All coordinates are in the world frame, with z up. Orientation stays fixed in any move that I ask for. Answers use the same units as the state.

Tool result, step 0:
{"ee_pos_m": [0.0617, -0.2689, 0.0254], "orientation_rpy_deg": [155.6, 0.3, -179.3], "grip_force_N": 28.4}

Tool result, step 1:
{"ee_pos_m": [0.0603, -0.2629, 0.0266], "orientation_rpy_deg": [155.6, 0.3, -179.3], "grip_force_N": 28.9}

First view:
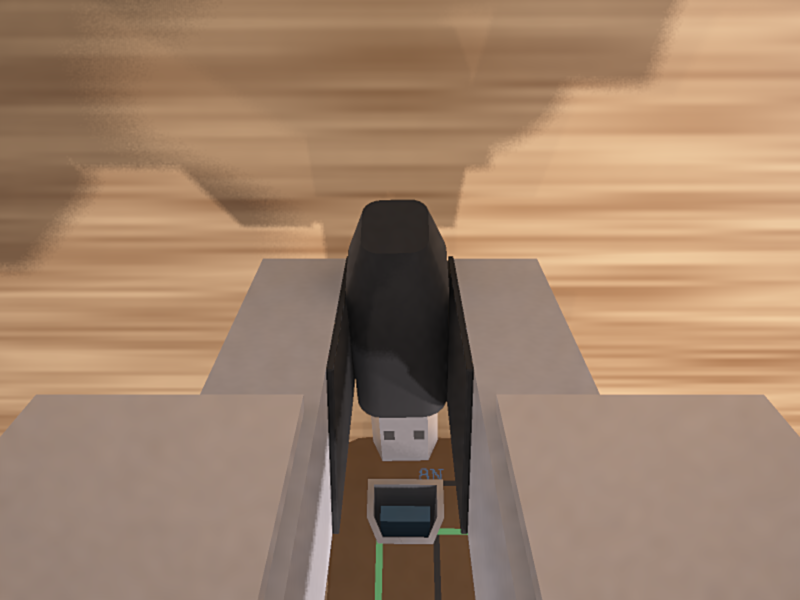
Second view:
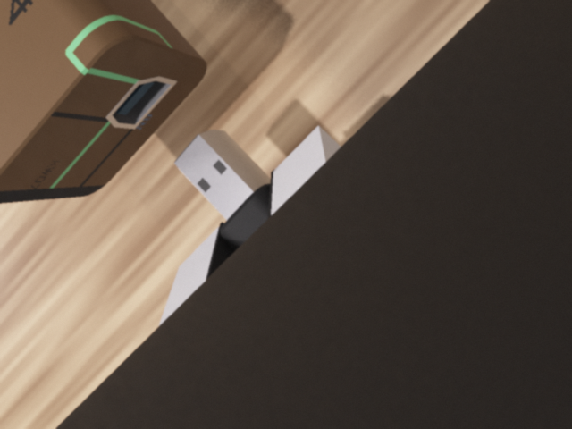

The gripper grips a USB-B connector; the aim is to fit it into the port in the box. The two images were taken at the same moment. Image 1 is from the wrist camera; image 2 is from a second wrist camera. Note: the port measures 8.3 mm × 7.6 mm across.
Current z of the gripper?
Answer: 0.0266
